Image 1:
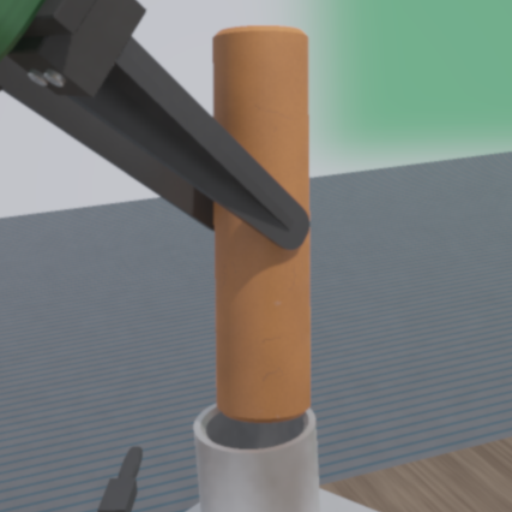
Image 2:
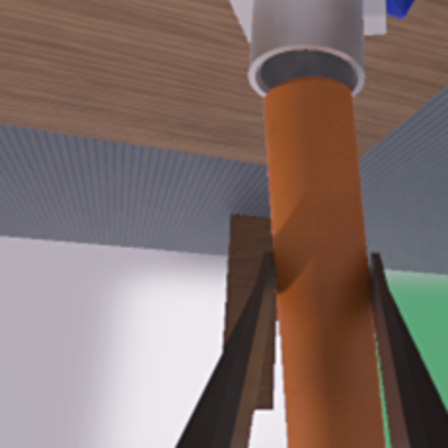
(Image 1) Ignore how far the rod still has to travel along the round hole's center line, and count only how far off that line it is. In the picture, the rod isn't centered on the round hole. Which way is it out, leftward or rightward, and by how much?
Rightward, 3.2 mm
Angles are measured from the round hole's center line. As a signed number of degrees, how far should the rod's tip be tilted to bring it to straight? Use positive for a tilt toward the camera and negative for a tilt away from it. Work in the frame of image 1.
-10°
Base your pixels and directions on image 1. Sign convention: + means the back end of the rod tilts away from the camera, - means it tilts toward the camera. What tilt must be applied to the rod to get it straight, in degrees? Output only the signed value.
-10
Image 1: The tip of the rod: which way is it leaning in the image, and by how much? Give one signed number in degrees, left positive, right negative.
3°
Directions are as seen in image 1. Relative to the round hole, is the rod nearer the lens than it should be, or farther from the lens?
Farther
